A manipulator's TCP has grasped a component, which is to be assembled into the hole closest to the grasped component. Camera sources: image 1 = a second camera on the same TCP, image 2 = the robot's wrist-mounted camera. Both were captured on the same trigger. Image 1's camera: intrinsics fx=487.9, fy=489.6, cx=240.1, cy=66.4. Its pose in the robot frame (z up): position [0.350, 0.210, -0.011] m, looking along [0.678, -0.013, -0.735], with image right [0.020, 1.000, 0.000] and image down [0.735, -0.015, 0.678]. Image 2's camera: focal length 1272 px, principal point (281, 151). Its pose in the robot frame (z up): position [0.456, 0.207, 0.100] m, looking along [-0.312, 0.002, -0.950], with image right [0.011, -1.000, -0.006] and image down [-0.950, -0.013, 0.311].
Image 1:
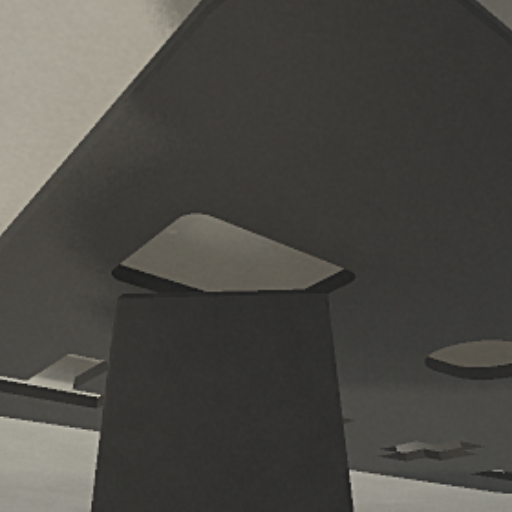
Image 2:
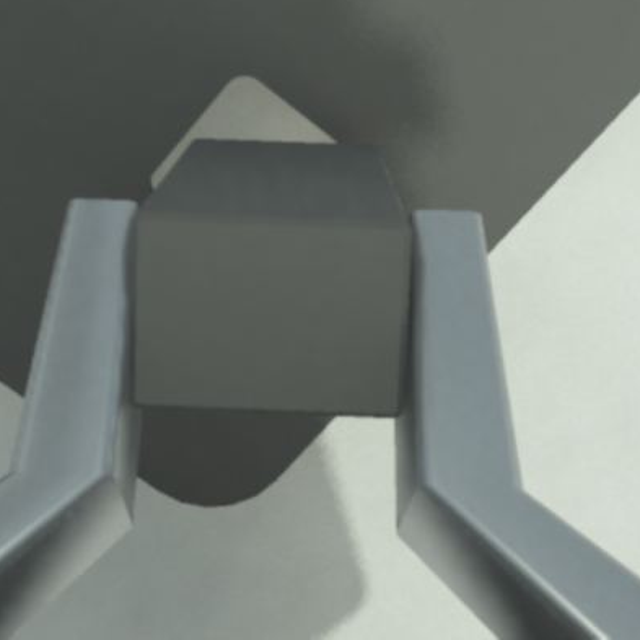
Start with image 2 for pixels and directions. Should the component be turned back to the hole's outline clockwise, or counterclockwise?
clockwise
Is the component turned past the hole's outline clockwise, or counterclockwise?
counterclockwise
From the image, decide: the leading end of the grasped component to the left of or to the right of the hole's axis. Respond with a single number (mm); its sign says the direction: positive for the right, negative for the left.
1.1
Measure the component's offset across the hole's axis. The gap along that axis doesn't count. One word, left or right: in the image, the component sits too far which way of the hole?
right
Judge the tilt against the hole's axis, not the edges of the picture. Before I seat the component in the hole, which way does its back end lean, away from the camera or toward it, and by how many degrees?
Toward the camera, by 11 degrees.
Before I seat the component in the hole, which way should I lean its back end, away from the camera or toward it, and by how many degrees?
Away from the camera, by 11 degrees.
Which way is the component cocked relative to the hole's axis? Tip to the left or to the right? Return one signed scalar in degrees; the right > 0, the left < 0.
1
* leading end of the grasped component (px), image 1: (223, 306)
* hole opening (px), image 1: (234, 276)
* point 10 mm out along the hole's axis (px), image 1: (233, 374)
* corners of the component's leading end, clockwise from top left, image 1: (121, 293), (322, 288), (306, 315), (143, 320)
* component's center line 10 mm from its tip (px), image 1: (224, 417)
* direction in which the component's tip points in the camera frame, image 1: [-0.02, -0.80, 0.60]
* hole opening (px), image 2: (273, 193)
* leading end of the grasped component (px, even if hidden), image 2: (283, 208)
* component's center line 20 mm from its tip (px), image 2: (278, 244)
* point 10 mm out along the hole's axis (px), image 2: (272, 225)
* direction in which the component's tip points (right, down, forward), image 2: [0.02, -0.13, 0.99]
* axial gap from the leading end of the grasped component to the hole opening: 3.5 mm
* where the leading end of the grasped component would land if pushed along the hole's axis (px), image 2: (283, 197)
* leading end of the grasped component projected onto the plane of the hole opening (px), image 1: (224, 274)
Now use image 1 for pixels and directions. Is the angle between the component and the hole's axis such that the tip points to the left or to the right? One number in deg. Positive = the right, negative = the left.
-2
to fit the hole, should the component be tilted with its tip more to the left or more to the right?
right
